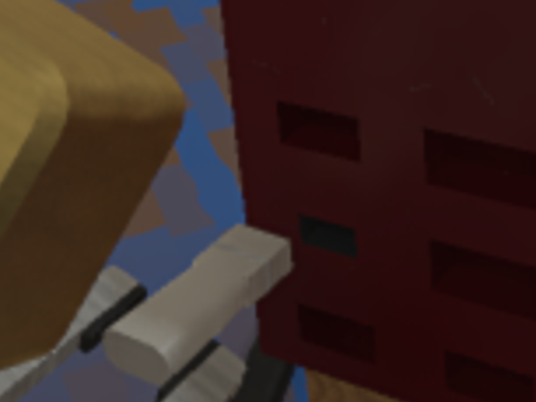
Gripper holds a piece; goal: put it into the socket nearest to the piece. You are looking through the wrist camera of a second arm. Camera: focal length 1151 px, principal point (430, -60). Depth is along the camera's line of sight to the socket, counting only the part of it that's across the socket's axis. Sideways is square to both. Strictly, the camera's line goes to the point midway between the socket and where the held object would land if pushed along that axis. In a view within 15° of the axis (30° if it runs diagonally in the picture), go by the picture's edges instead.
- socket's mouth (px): (327, 236)
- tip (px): (265, 244)
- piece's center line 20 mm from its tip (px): (192, 308)
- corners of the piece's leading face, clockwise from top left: (239, 224), (289, 240), (292, 266), (242, 249)
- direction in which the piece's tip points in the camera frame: [0.50, -0.32, 0.80]
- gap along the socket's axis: 10.5 mm
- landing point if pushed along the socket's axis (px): (298, 215)
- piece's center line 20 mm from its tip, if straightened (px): (195, 307)

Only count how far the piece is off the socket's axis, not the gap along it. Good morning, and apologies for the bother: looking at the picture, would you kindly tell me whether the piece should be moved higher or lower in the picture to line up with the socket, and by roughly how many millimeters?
Lower, by 6.6 mm

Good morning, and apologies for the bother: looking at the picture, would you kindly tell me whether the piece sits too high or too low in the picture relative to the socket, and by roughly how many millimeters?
Too high, by 6.6 mm

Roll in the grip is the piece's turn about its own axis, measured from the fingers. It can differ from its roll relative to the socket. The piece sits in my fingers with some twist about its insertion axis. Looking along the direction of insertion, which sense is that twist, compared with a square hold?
Counterclockwise

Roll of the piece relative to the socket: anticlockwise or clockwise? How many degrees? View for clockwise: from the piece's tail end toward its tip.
1° clockwise
